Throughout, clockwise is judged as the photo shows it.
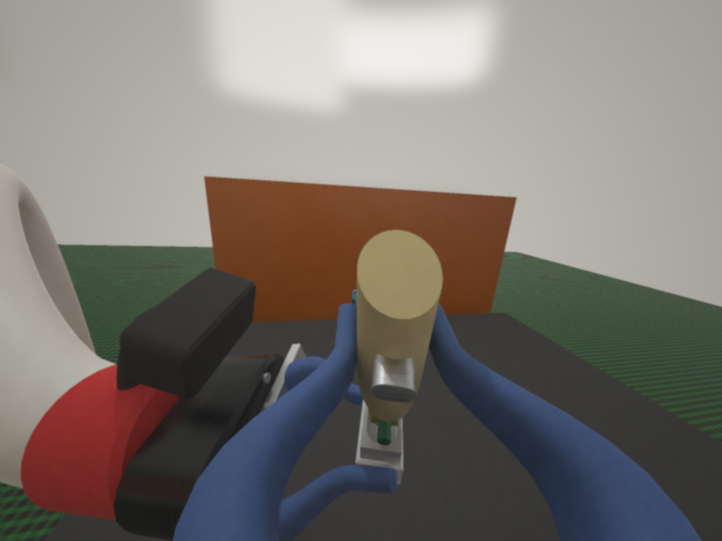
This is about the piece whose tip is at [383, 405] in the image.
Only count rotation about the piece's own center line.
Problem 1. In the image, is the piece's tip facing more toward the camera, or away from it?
Away
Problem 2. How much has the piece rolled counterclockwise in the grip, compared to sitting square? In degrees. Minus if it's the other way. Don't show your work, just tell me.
-8
